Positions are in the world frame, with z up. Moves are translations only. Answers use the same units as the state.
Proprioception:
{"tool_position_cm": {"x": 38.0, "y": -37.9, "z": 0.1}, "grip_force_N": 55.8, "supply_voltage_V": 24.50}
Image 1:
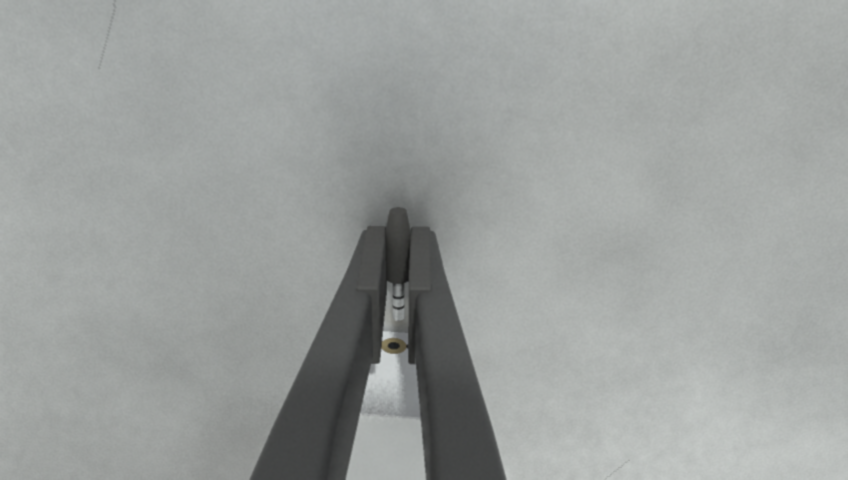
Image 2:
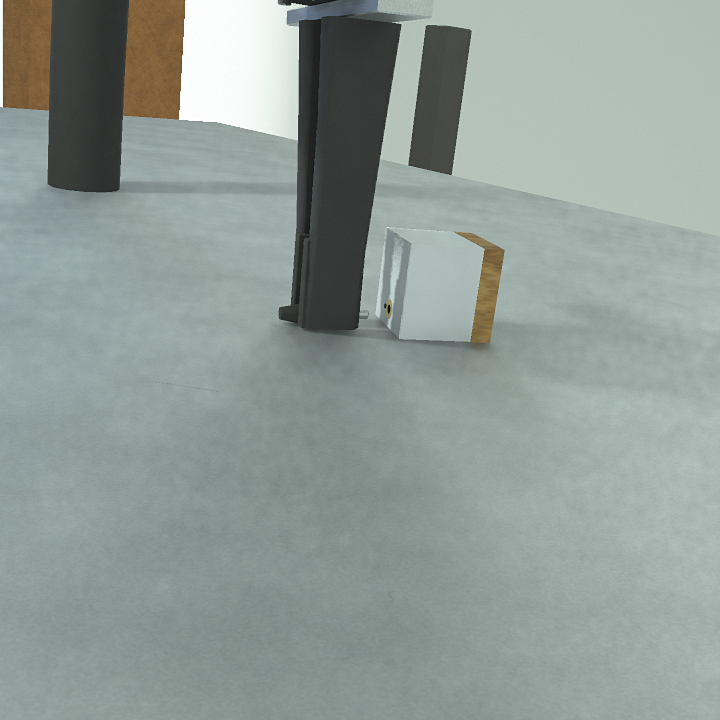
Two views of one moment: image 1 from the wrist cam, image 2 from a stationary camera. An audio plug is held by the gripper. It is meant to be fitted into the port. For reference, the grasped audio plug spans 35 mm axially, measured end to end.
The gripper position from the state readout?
{"x": 38.0, "y": -37.9, "z": 0.1}
